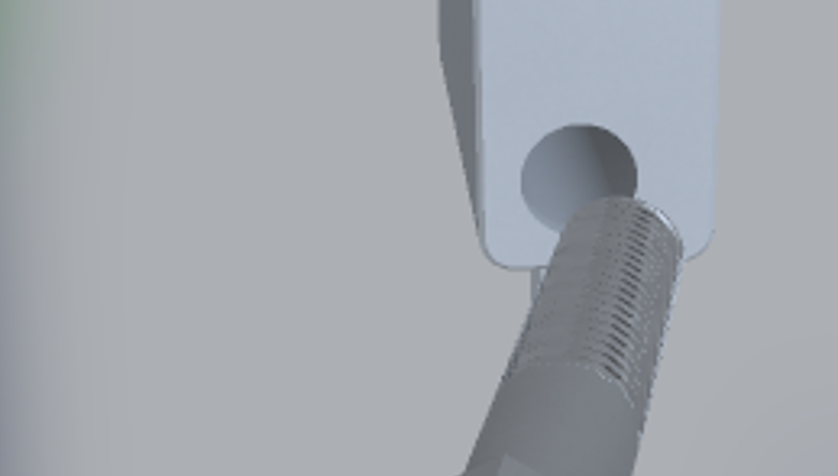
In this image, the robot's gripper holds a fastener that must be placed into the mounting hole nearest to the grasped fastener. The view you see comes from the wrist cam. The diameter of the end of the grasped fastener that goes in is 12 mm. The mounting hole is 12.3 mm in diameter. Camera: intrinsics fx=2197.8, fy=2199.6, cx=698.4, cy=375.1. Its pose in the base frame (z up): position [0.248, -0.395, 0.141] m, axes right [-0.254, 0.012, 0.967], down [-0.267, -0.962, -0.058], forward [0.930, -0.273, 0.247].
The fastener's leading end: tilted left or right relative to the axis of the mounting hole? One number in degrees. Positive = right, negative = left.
13

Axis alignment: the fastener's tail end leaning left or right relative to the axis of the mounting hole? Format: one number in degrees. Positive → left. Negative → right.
13

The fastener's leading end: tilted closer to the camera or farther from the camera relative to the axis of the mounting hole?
Farther

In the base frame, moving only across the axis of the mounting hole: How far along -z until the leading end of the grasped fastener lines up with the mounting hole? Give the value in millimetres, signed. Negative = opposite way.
0.1

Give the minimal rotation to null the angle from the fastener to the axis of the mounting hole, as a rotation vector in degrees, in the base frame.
[-2, 14, 1]

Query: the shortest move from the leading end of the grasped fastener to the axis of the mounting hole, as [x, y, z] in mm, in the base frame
[0.6, -3.7, -0.1]

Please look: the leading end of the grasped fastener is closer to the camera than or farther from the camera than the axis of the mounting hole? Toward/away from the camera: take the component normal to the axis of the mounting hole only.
Closer

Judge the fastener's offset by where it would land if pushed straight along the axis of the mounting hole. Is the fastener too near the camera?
Yes

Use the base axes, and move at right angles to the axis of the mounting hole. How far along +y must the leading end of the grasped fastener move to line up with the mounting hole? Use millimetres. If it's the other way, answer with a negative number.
-3.7

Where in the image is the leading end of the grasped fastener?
(620,254)

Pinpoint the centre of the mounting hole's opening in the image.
(579,180)

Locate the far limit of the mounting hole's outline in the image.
(597,231)

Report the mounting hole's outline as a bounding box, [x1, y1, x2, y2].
[520, 124, 637, 235]

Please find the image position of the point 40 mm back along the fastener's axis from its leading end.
(561,439)

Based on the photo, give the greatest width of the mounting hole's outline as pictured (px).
118 px

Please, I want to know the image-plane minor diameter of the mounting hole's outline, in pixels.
110 px

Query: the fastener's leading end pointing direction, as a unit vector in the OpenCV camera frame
[0.08, -0.40, 0.91]

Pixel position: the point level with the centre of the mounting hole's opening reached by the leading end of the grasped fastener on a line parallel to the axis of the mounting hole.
(581,146)
